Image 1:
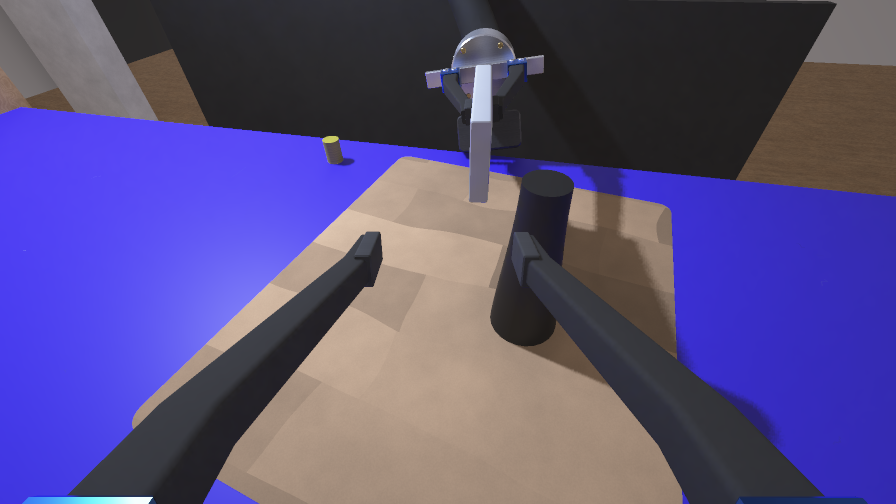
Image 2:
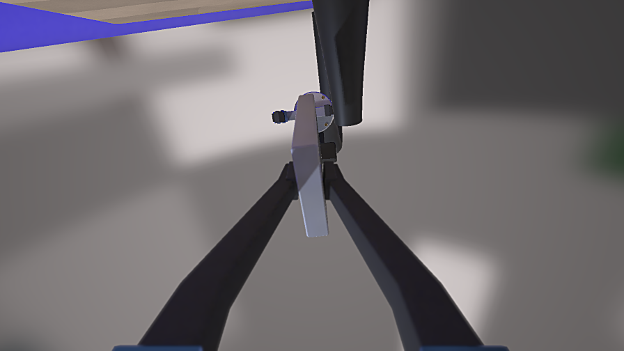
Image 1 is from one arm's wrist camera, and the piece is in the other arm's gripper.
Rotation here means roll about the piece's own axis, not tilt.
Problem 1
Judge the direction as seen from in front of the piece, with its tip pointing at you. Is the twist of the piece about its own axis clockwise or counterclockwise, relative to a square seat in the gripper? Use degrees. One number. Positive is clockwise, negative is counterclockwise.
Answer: 8
